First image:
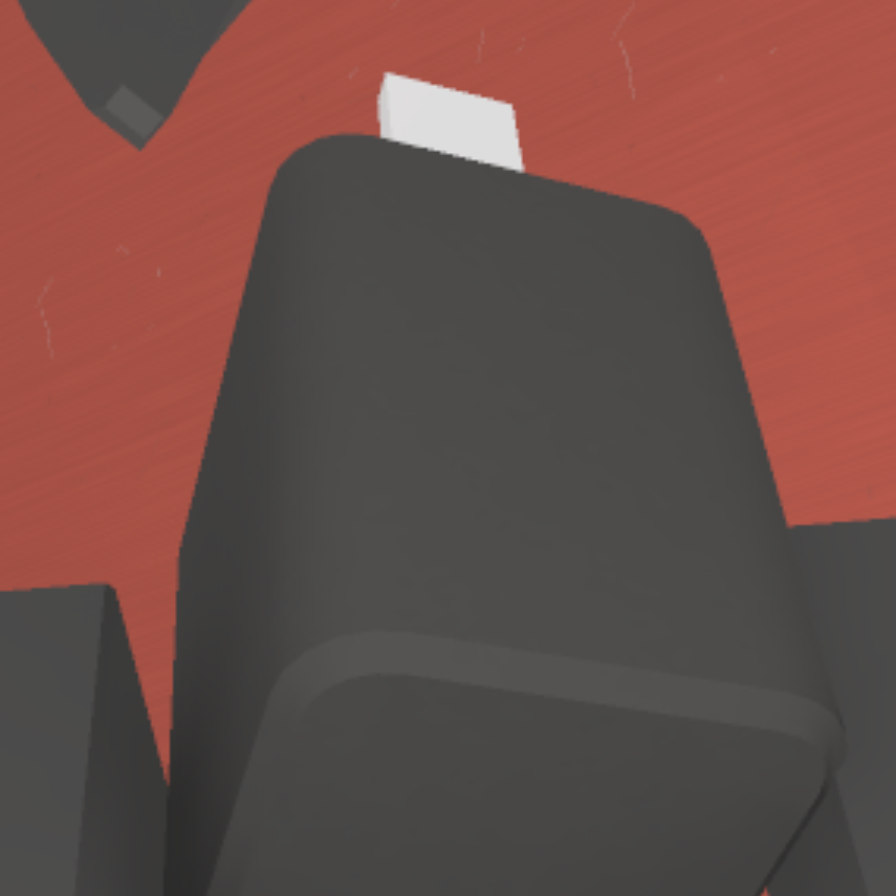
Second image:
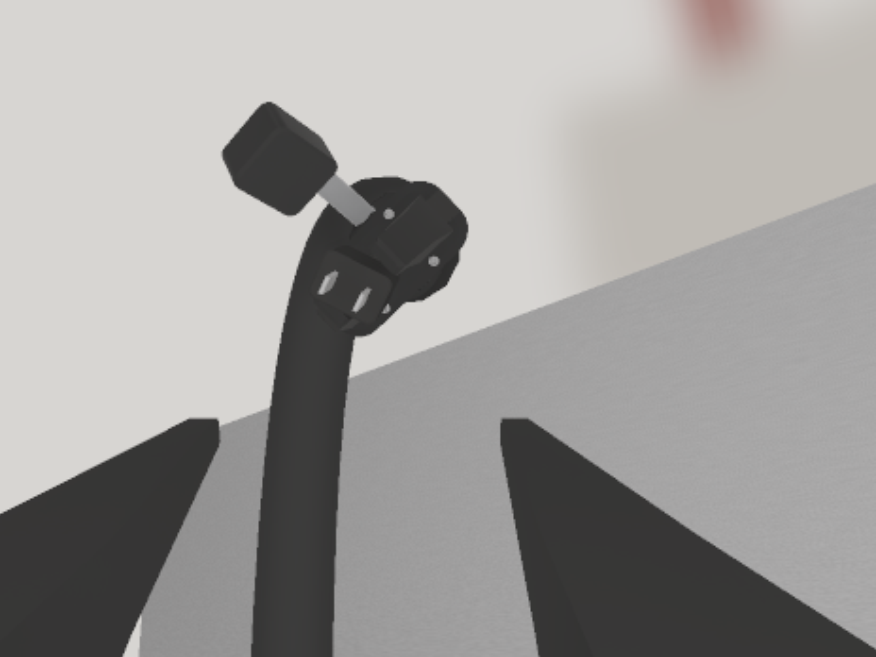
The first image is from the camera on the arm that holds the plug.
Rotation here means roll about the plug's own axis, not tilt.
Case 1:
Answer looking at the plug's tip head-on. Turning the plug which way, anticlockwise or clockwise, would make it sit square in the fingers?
Clockwise

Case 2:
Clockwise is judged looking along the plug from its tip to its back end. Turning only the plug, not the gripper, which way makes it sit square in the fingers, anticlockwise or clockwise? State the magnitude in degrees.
20° clockwise

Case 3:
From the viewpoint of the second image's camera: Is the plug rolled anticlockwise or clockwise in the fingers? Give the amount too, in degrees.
20° anticlockwise
